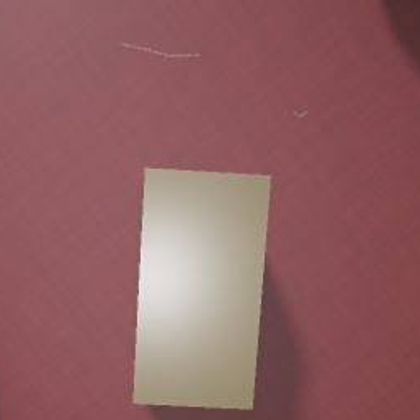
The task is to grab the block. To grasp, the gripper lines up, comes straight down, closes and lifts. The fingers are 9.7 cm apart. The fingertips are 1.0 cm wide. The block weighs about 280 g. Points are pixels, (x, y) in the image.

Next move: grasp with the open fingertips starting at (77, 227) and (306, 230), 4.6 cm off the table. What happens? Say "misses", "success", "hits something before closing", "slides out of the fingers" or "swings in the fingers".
success
